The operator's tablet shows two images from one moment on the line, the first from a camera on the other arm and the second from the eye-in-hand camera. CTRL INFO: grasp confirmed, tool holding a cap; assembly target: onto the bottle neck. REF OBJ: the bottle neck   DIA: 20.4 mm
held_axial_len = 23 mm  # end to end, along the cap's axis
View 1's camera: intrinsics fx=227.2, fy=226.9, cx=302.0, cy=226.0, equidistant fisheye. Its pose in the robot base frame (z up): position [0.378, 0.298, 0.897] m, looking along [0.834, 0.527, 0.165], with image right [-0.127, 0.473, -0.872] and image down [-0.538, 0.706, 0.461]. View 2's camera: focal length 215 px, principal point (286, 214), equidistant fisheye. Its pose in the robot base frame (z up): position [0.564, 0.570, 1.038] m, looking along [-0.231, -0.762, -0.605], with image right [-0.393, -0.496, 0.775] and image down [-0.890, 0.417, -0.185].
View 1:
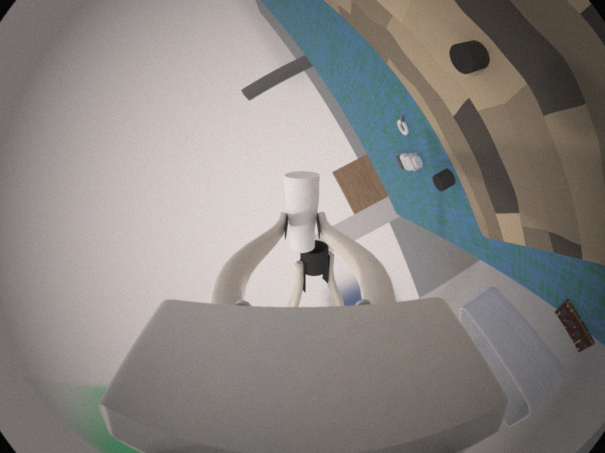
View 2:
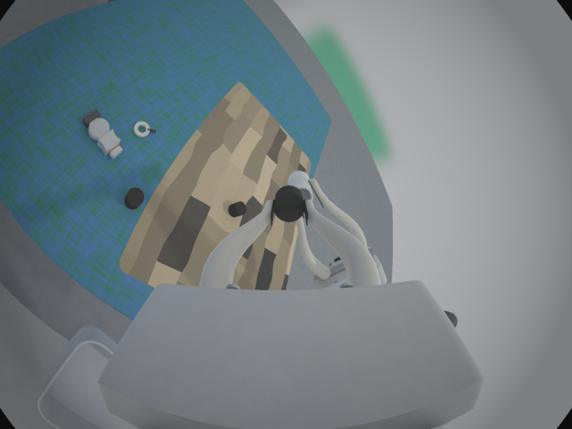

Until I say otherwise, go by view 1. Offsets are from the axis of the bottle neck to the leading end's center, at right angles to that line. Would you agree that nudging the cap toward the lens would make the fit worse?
No

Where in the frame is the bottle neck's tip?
(302, 246)

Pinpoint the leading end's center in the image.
(314, 246)

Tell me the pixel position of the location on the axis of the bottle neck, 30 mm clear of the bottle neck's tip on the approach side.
(302, 274)

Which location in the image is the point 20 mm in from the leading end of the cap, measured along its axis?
(314, 265)

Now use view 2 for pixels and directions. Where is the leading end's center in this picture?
(289, 198)

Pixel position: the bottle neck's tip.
(302, 197)

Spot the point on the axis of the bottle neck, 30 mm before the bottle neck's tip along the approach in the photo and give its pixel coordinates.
(304, 209)

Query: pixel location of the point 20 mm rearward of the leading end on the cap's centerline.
(289, 206)

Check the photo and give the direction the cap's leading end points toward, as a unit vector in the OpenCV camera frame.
[0.01, -0.38, 0.92]

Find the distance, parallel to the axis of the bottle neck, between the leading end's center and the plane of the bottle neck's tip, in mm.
4 mm

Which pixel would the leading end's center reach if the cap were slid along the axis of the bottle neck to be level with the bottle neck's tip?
(288, 197)

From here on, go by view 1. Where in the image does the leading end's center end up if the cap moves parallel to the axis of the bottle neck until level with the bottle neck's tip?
(314, 243)
